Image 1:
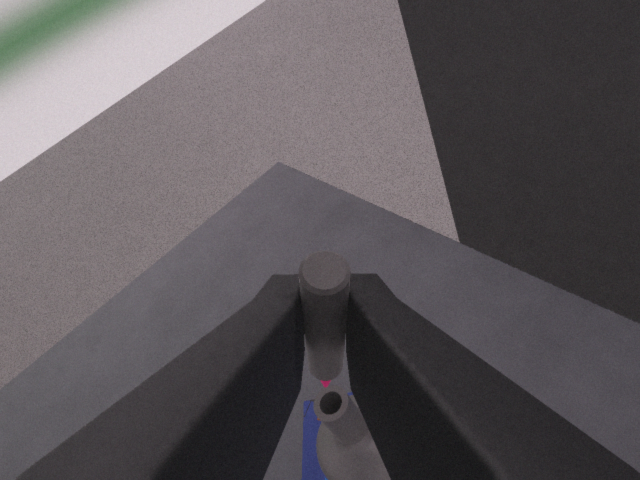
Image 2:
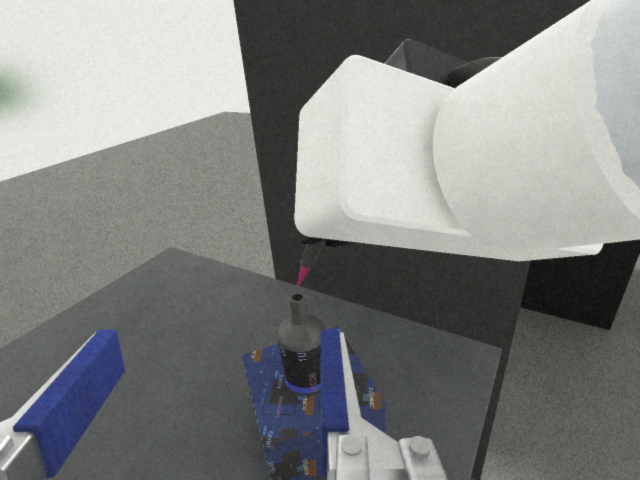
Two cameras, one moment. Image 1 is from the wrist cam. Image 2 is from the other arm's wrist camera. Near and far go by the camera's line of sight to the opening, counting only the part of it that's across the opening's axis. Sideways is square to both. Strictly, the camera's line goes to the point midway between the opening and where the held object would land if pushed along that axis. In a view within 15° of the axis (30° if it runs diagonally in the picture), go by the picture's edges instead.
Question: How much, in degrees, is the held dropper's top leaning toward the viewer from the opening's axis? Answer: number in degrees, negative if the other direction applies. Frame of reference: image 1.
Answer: 21.6
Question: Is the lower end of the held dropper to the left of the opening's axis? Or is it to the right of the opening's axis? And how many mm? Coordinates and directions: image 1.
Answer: right, 3 mm
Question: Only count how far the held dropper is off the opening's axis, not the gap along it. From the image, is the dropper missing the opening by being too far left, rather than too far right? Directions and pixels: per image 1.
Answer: No
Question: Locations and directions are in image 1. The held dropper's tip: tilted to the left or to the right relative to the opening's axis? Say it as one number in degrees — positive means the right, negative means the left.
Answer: -10.2
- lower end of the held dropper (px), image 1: [325, 385]
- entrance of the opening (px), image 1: [330, 402]
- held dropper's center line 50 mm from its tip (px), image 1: [325, 334]
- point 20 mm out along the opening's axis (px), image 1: [311, 379]
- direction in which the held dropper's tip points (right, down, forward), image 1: [0.01, 0.57, 0.82]
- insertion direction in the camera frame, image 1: [0.37, 0.67, 0.64]
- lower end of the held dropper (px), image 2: [297, 285]
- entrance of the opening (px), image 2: [297, 297]
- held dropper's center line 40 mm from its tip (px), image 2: [312, 249]
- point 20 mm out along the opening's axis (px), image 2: [295, 278]
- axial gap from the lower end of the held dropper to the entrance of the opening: 10 mm
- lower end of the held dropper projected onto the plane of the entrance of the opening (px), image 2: [299, 295]
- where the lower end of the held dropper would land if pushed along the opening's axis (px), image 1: [335, 397]
